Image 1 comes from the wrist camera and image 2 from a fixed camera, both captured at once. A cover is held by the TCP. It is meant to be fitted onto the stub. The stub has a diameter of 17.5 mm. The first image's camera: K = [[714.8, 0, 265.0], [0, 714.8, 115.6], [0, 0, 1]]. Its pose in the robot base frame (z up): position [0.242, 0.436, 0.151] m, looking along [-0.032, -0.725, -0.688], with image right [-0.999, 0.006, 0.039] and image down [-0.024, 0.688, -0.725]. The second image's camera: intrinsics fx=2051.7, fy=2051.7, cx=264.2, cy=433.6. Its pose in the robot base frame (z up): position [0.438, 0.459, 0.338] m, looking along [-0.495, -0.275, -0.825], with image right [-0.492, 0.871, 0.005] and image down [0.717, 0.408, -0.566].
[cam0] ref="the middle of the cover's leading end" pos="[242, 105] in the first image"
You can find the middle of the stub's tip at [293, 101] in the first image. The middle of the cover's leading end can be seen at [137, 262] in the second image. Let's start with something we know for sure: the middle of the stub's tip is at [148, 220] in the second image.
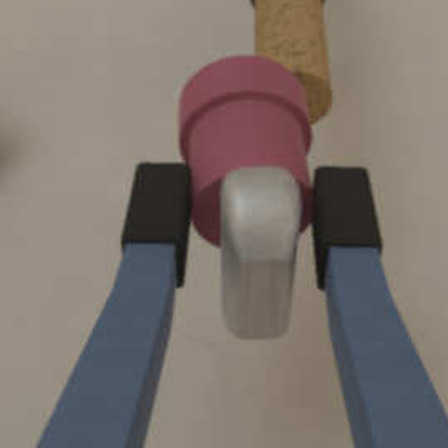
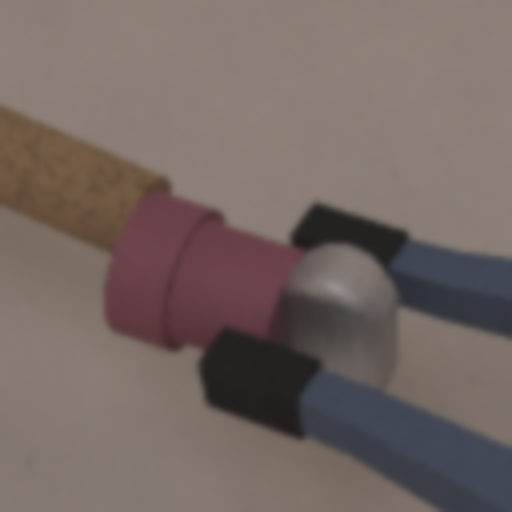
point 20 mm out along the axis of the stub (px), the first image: [296, 167]
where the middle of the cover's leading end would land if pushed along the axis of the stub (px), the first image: [242, 90]
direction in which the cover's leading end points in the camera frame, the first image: [-0.09, -0.66, 0.75]
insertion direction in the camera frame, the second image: [-0.87, -0.41, 0.27]
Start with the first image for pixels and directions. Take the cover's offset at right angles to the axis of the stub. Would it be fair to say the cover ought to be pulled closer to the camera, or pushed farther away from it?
pushed
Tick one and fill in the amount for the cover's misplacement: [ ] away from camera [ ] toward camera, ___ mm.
Toward camera, 3.3 mm
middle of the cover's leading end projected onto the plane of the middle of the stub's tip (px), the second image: [115, 252]
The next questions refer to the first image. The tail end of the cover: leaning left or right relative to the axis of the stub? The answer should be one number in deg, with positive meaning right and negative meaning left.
5
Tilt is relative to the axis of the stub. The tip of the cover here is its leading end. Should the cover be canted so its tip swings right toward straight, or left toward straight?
Right
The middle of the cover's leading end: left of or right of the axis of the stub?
left
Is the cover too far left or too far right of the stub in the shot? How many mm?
Left, 11.2 mm
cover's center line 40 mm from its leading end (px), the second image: [338, 329]
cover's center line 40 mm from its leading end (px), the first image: [257, 253]
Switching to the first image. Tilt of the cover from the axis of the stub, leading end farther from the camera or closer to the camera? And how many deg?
farther, 2 deg
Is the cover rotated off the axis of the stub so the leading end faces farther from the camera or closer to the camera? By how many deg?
farther, 2 deg
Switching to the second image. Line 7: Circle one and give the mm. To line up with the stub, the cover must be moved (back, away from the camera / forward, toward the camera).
Back, away from the camera, 8.7 mm
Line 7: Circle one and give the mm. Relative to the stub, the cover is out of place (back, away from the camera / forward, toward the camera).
Forward, toward the camera, 8.7 mm
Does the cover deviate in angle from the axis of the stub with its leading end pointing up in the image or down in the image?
down
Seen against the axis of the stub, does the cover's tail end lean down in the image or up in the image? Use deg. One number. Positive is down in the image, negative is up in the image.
-5
